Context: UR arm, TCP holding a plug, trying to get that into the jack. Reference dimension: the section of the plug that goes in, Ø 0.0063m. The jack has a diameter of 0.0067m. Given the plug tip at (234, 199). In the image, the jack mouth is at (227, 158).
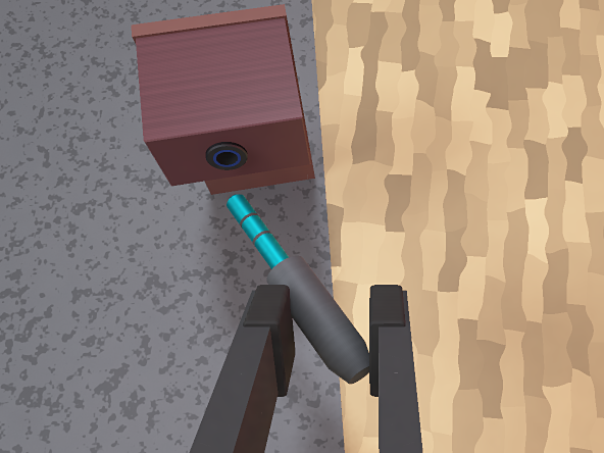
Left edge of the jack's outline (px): (216, 159)
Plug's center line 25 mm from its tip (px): (276, 258)
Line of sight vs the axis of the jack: 53°
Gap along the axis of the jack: 13.5 mm
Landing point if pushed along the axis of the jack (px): (229, 163)

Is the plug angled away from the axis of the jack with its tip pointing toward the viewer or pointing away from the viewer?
Away

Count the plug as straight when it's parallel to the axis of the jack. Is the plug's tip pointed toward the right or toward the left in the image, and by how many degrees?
Toward the left, 24°

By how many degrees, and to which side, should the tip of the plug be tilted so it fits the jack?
24° to the right

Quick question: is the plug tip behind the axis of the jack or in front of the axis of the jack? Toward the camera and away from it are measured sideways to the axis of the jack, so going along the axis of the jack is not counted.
Behind
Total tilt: 24°
